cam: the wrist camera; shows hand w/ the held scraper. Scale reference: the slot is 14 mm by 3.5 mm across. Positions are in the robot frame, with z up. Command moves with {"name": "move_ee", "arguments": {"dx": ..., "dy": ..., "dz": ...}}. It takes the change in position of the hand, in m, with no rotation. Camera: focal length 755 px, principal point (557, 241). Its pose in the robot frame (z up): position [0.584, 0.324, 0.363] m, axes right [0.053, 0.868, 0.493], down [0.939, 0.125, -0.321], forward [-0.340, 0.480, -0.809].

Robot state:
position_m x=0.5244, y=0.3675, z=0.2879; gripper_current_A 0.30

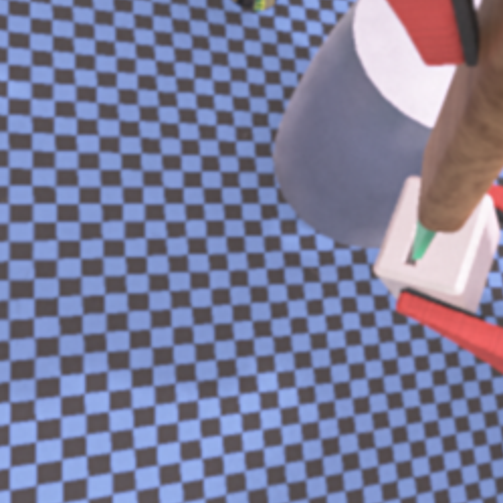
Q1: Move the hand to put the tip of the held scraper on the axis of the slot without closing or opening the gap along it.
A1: {"name": "move_ee", "arguments": {"dx": -0.0108, "dy": -0.0048, "dz": -0.0028}}
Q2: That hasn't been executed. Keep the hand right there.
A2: {"name": "move_ee", "arguments": {"dx": 0.0000, "dy": 0.0000, "dz": 0.0000}}
